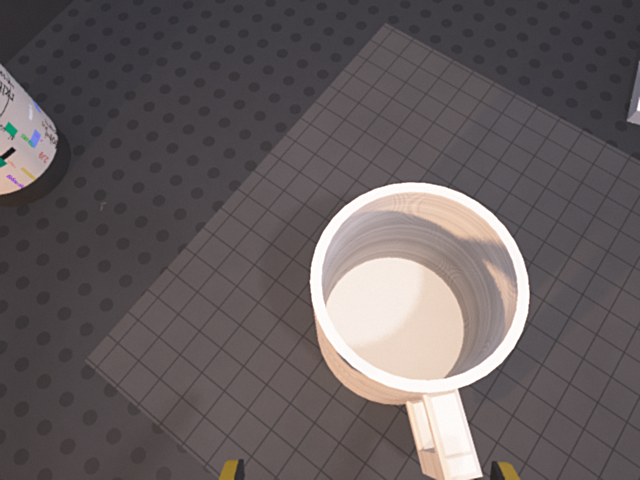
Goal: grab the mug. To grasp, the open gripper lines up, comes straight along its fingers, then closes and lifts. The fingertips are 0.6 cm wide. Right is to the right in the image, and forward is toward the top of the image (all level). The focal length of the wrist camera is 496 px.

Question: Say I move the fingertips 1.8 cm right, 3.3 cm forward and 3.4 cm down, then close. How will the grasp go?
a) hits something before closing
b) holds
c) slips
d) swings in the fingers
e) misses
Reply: b

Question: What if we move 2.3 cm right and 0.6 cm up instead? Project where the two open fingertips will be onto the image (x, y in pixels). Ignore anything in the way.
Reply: (327, 468) and (584, 470)
